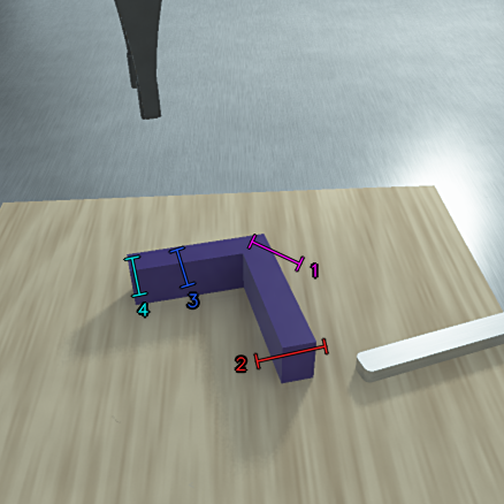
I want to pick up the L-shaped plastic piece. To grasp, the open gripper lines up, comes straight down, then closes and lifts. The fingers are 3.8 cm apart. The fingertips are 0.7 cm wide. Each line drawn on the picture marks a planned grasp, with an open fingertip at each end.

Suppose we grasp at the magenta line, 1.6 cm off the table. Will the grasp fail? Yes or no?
Yes
